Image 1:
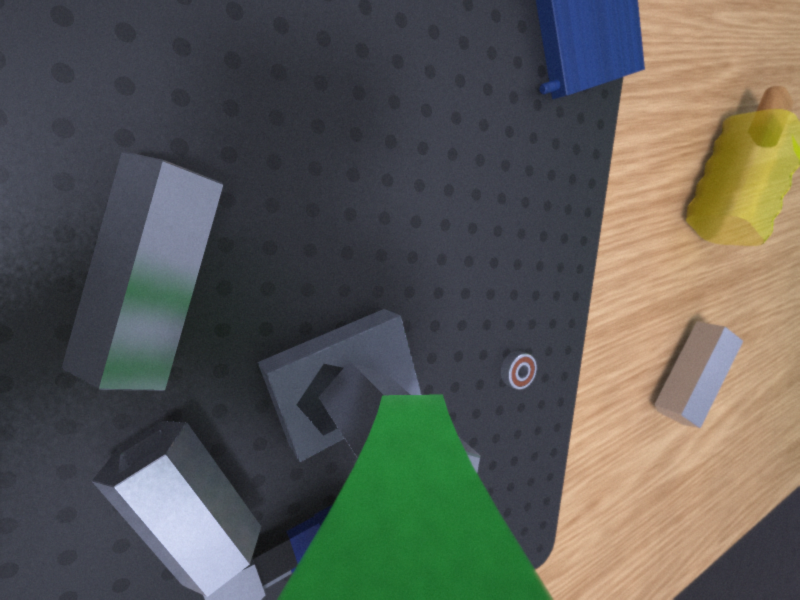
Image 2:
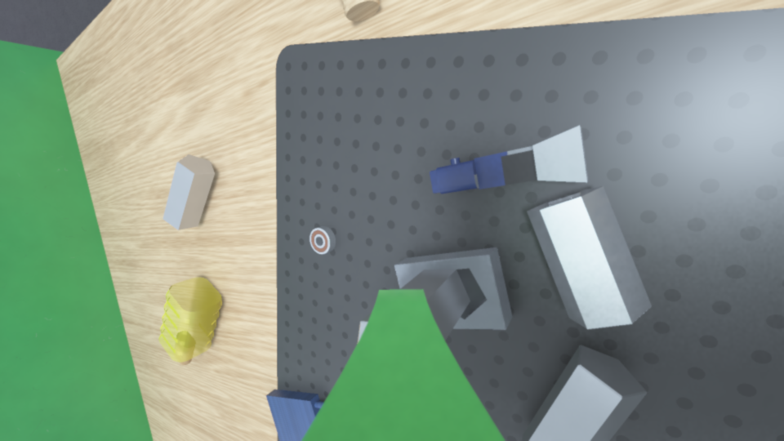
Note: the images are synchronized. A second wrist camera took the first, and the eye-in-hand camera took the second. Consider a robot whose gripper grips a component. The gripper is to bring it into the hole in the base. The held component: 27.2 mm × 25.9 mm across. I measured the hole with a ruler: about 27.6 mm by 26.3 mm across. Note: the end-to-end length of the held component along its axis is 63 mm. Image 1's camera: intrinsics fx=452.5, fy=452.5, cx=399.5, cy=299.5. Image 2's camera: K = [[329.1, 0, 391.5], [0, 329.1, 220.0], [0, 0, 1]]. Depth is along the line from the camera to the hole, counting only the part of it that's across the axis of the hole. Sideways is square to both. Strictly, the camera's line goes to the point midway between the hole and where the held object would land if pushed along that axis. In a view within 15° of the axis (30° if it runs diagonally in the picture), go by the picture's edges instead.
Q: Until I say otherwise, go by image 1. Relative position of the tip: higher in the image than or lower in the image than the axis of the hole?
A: higher
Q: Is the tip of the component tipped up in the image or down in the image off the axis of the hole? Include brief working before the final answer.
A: Tip at [355, 396]
10 mm back along its center line: [365, 406]
If it were straight, that would be at [367, 405]
The difference has a component of 2.2 px down in the image
At about 2.92 px/mm, that's 2.2 / 2.92 = 0.8 mm
Its rear end leans asin(0.8 / 10) = 5° that way, so its tip points up in the image
=> up
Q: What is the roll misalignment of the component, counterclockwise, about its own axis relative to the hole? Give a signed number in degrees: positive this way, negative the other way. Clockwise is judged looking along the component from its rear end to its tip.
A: -6
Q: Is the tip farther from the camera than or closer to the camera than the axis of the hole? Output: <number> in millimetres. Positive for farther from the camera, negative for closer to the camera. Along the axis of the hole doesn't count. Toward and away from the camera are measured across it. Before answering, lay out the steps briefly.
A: Image 1: tip at [355, 396], hole at [335, 398]
Image 2: tip at [443, 291], hole at [458, 292]
Let g be the gap along the axis, d the offset away from image 1's camera, and s the offset downward in image 1
s ≈ -5.6 mm
In image 1 it looks 5.0 mm out along the axis: 0.5 g + 0.87 d + 0.03 s = 5.0
In image 2 it looks 5.0 mm out along the axis: 0.5 g - 0.18 d - 0.85 s = 5.0
Solving: g = 2.2 mm, d = 4.7 mm
=> 4.7
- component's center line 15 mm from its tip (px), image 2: [432, 302]
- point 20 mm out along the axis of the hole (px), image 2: [442, 308]
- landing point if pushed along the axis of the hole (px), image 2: [444, 289]
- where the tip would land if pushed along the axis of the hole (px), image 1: [353, 394]
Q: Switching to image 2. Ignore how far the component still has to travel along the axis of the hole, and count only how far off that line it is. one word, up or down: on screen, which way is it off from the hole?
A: up
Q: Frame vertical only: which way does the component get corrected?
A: Toward the bottom
